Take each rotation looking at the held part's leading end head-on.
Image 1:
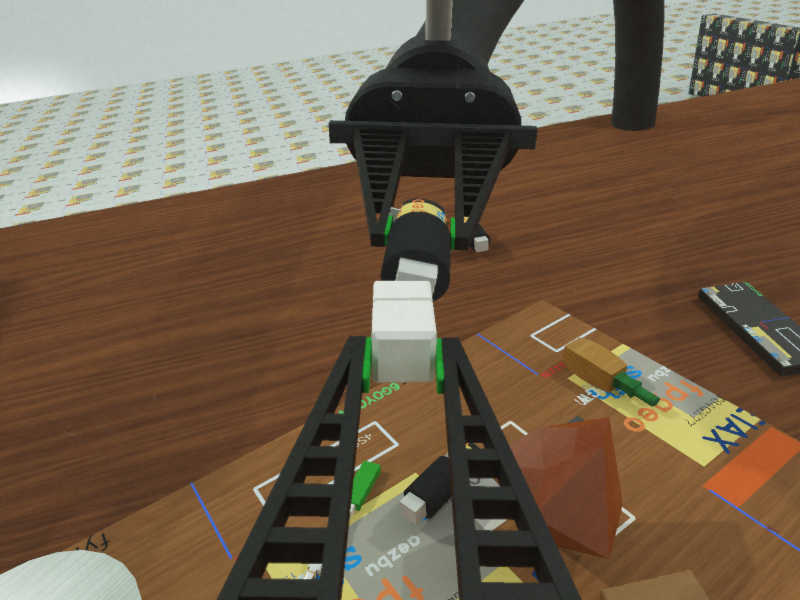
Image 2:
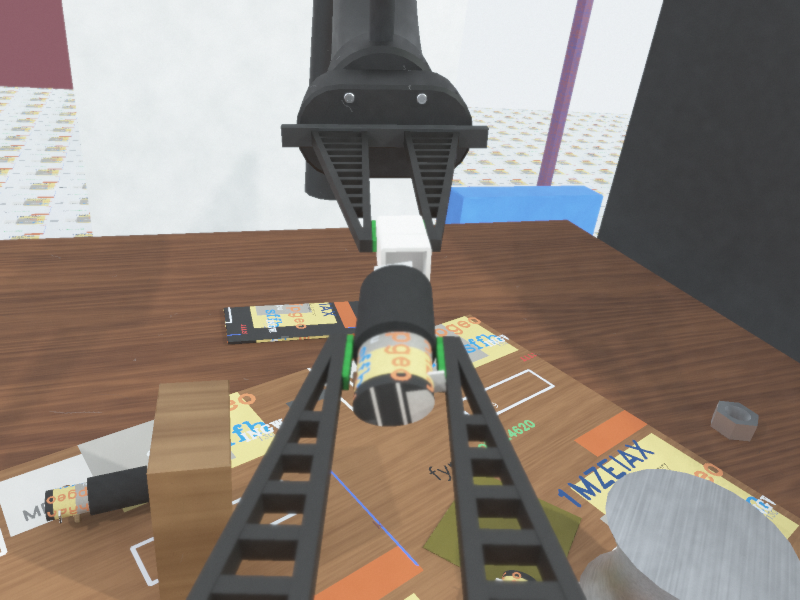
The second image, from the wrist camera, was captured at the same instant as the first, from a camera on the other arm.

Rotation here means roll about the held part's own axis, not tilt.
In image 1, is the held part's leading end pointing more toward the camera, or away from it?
Toward
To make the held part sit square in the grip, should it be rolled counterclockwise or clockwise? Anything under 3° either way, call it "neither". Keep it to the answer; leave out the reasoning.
Counterclockwise
